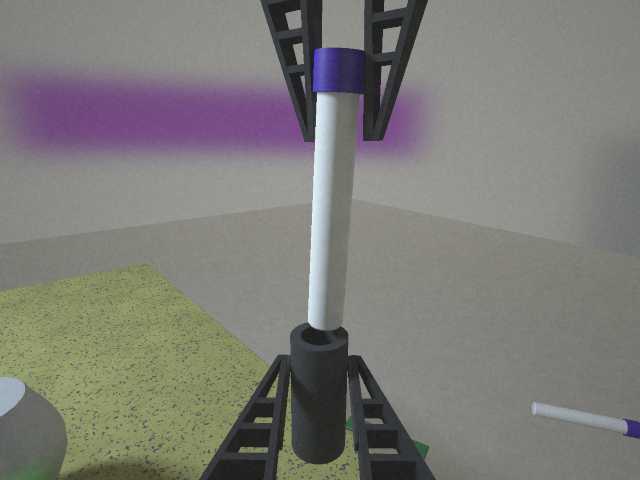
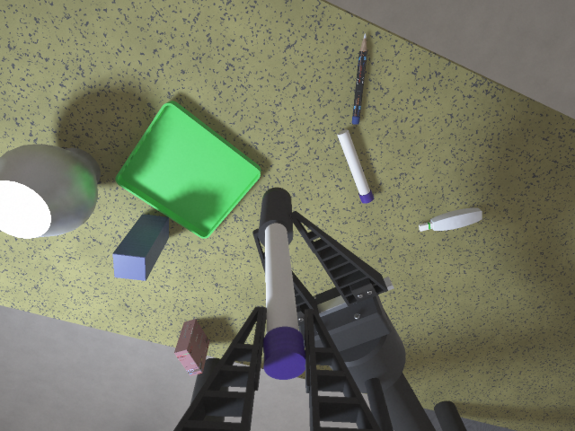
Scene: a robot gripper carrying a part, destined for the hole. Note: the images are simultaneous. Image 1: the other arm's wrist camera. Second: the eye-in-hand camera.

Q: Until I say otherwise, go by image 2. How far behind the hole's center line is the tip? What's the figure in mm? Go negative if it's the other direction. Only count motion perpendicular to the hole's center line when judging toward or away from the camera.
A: -4.6
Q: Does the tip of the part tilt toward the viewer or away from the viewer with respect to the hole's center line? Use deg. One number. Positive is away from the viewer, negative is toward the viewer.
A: -1
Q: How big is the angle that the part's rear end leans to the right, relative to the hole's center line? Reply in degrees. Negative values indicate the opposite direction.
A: 3
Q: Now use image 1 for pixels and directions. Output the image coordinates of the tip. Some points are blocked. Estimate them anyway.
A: (325, 322)
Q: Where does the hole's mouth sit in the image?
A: (319, 335)
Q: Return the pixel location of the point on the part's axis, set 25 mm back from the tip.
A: (328, 265)
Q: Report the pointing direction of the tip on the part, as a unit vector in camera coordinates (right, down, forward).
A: [-0.05, 0.95, 0.32]
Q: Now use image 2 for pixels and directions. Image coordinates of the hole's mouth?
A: (275, 235)
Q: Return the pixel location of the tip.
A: (275, 231)
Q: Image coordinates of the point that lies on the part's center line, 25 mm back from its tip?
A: (277, 254)
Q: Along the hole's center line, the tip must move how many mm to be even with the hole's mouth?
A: 3.4 mm
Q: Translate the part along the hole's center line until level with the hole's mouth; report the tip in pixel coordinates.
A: (275, 229)
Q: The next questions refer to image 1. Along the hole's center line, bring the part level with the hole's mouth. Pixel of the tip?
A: (325, 330)
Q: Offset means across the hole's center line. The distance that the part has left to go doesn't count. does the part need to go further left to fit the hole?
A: yes
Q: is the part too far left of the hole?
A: no
